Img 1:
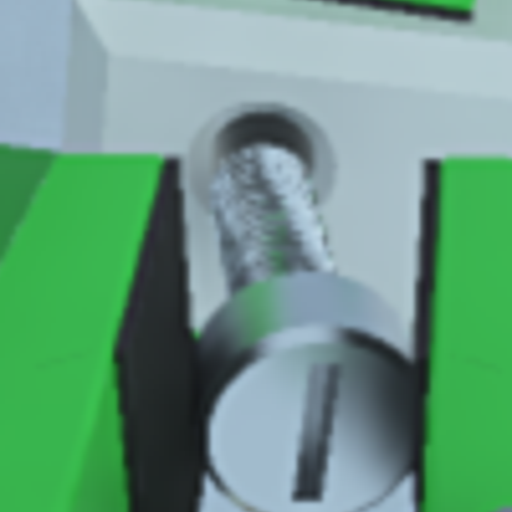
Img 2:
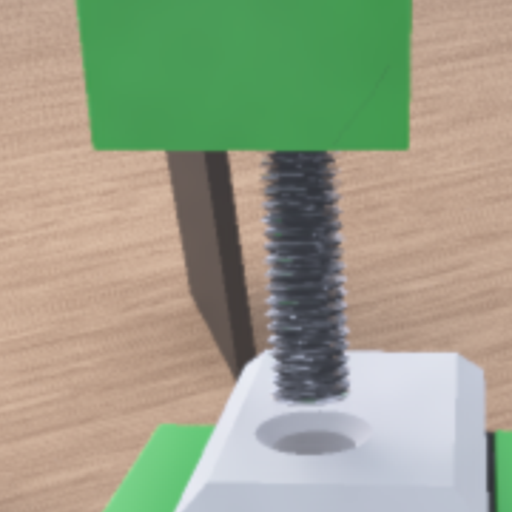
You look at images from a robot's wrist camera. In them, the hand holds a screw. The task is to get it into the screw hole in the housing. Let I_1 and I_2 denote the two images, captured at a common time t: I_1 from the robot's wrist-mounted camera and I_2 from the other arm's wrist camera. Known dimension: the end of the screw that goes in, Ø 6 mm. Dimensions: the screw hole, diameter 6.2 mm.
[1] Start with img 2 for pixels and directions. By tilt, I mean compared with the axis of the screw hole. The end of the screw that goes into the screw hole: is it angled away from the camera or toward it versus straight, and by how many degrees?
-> Toward the camera, 7.4°
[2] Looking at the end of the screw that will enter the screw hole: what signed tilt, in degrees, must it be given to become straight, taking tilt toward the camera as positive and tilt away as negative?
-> -7.4°
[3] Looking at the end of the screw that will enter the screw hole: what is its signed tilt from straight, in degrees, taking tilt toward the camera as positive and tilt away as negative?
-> 7.4°
